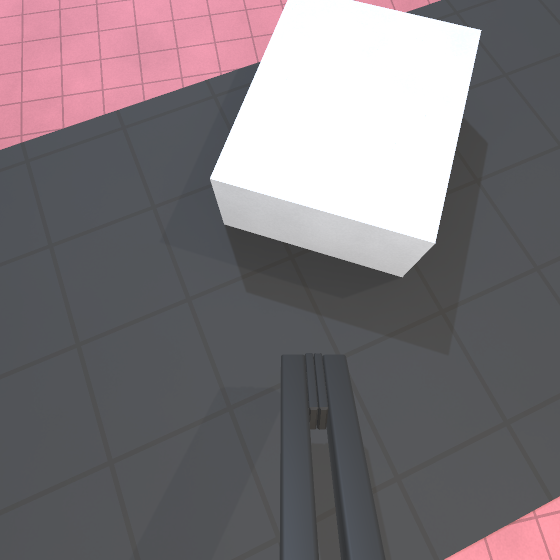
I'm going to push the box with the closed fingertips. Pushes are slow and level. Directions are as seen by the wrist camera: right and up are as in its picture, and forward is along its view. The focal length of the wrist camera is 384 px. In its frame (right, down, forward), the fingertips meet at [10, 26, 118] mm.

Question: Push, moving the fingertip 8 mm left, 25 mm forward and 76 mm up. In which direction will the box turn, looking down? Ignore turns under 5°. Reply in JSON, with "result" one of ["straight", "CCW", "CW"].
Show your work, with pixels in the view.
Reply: The push goes from [312, 363] to [286, 143].
In the view, it goes mostly up.
The center of mass is at [347, 131]. Projected to the push's height, it's at [351, 114].
The push's line passes left of the center of mass.
Pushing up, left of the center of mass, turns it clockwise.
Answer: {"result": "CW"}

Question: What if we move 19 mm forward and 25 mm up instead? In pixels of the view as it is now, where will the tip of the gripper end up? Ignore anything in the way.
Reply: [308, 280]

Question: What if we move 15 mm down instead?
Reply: [312, 413]

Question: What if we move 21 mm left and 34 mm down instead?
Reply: [245, 472]

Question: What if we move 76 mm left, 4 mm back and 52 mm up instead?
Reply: [58, 192]
